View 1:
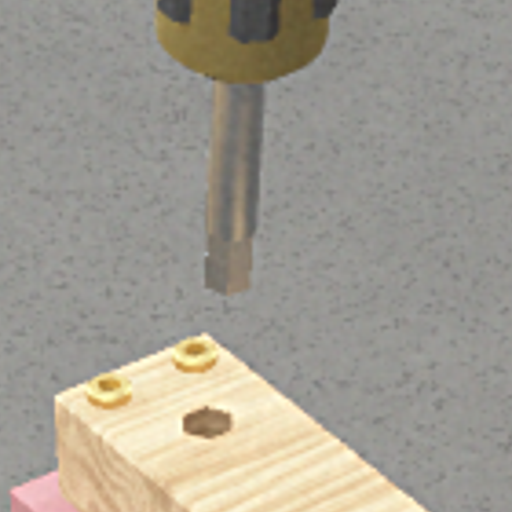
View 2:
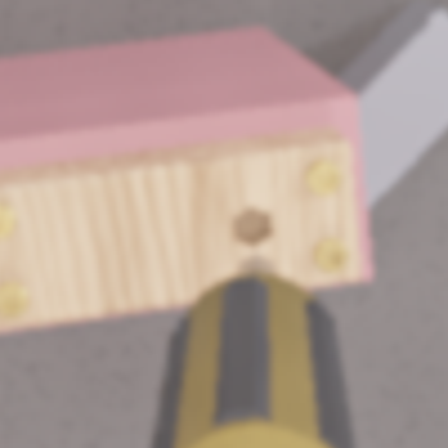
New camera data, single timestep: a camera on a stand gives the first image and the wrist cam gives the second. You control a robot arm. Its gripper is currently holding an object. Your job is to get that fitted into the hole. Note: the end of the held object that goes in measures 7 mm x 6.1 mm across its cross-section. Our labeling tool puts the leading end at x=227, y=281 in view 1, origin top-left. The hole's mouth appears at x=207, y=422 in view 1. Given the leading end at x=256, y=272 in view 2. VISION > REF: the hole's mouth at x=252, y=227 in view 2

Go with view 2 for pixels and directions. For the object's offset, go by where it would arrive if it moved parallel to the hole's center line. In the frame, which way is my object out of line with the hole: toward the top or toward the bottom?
bottom
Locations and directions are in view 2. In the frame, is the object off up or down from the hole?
down
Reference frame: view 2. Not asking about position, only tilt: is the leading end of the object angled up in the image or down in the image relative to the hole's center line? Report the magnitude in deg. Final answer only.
0°
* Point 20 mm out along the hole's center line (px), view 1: x=203, y=300
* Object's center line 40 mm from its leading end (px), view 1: x=240, y=44
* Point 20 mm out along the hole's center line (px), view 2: x=270, y=253
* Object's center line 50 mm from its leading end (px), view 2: x=256, y=363
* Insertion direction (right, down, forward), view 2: [-0.15, -0.31, 0.94]
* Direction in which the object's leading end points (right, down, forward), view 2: [-0.01, -0.32, 0.95]
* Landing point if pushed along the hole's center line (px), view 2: x=236, y=239
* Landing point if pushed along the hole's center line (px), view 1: x=232, y=428
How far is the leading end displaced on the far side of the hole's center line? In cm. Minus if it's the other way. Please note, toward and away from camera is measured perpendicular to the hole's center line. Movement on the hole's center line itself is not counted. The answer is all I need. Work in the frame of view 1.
-0.16
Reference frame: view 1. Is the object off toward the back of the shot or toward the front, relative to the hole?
Toward the front
